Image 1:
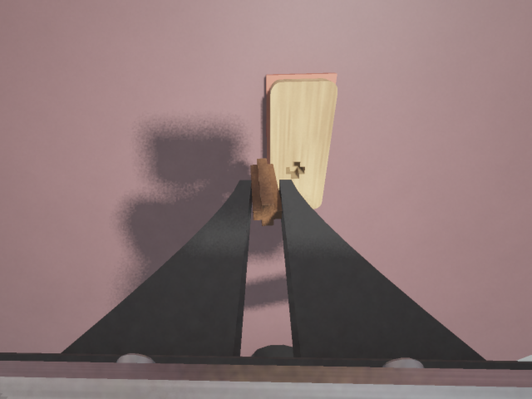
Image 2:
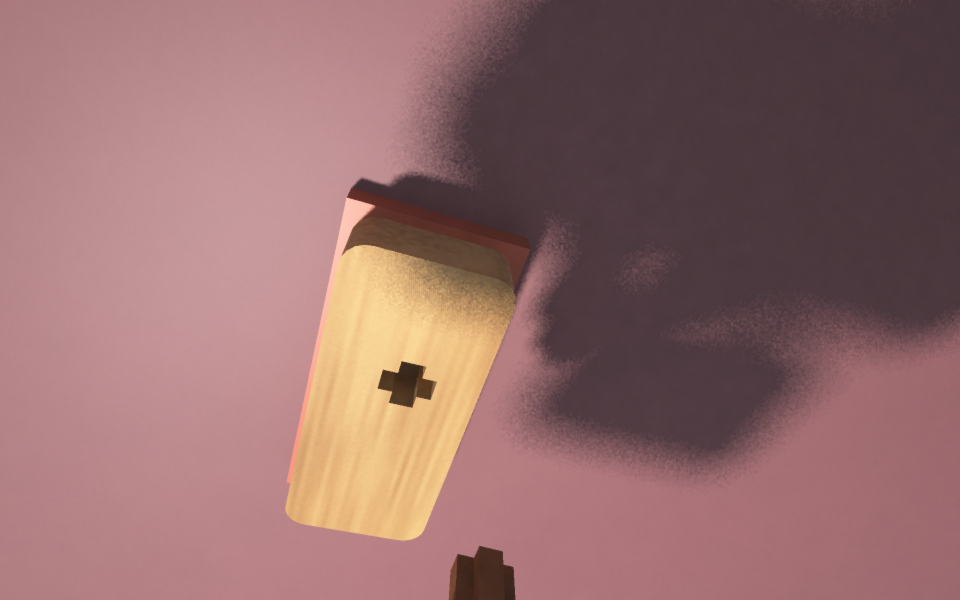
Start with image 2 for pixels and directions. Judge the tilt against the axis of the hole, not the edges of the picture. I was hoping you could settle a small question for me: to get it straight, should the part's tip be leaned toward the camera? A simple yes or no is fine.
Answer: Yes
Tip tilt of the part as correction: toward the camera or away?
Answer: As correction, the tip should be tilted 6° toward the camera.
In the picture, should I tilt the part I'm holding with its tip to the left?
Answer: Yes
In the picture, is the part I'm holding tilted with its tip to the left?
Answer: No
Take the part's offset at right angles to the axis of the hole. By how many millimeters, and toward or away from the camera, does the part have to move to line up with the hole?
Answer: 20.0 mm toward the camera.
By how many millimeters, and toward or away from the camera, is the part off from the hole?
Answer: 20.0 mm away from the camera.
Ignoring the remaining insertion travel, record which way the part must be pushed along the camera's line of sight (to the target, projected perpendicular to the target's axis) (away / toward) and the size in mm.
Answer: Toward, 20.0 mm
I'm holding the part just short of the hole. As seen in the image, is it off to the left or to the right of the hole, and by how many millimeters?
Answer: To the right, 15.7 mm
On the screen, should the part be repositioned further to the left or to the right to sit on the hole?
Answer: It should be repositioned further to the left.
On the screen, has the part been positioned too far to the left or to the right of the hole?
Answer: It has been positioned too far to the right.
